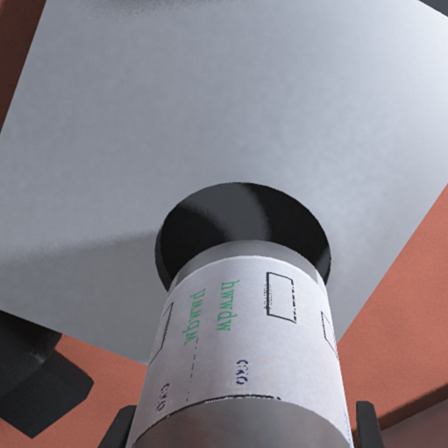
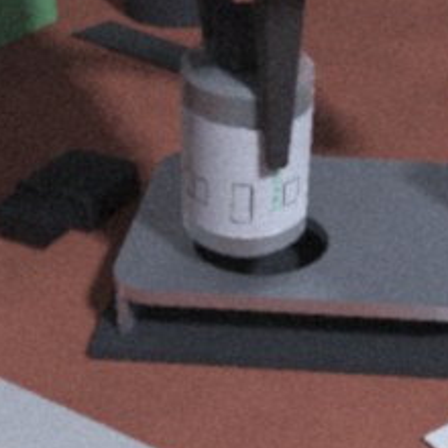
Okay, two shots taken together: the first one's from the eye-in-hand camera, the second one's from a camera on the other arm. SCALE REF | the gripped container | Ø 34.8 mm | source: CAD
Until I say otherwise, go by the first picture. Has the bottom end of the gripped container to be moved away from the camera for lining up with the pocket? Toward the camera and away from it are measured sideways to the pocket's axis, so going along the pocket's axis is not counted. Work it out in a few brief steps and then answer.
The first picture: leading end at (248, 302), pocket at (243, 261)
The second picture: leading end at (244, 224), pocket at (261, 239)
Let g be the gap along the axis, d the offset away from the first picture's camera, and s the offset to the right in the first picture
s ≈ 3.1 mm
In the first picture it looks 8.5 mm out along the axis: 0.58 g + 0.82 d - 0.02 s = 8.5
In the second picture it looks 4.3 mm out along the axis: 0.86 g - 0.07 d - 0.5 s = 4.3
Solving: g = 7.2 mm, d = 5.3 mm
So: No

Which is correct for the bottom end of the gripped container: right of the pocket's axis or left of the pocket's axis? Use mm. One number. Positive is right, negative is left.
3.1

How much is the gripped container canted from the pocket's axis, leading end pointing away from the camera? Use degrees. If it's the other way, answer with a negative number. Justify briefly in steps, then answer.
If it were straight, the gripped container would be seen about 39° from end-on
It's seen about 38° from end-on
Its back end leans 39 - 38 = 1° toward the camera, so its leading end points away from the camera
So: 1

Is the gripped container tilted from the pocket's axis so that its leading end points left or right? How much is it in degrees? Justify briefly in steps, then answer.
Leading end at (248, 302)
30 mm back along its center line: (243, 419)
If it were straight, that would be at (225, 420)
The difference has a component of 17.2 px right
At about 5.98 px/mm, that's 17.2 / 5.98 = 2.9 mm
Its back end leans asin(2.9 / 30) = 6° that way, so its leading end points left
So: Left, 6°
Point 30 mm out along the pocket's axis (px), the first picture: (219, 360)
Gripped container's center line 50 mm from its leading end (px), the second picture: (247, 66)
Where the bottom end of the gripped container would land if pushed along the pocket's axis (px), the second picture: (244, 246)
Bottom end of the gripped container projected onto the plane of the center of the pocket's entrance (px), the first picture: (252, 282)
